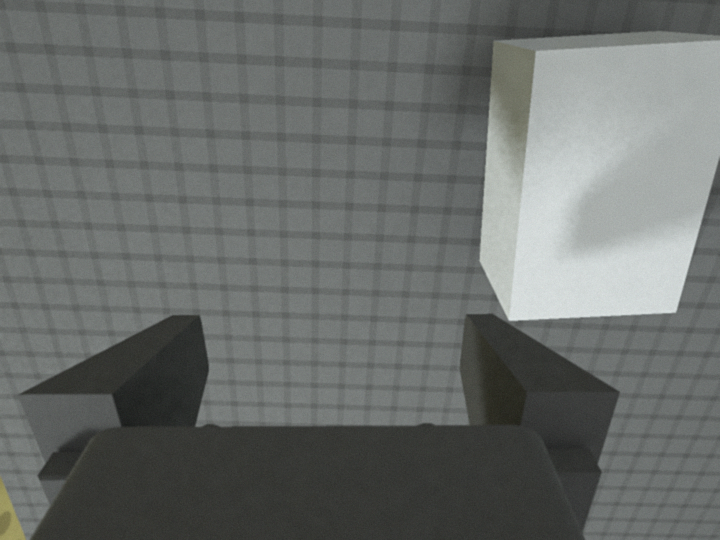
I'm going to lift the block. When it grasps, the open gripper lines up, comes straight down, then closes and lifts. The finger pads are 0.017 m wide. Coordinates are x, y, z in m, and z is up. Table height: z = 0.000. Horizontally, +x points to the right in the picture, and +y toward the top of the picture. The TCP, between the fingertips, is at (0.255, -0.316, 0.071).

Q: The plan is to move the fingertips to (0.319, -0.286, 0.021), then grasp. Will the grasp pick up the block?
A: No
